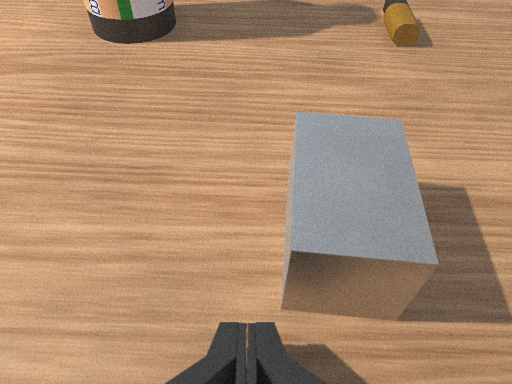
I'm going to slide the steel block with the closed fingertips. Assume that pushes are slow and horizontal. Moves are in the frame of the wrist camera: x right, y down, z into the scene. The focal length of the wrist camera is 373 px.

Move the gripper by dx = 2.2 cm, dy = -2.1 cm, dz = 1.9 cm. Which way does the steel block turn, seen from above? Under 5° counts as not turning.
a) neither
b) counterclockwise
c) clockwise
a

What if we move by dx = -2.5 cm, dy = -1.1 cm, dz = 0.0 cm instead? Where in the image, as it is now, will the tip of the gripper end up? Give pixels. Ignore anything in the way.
(155, 315)
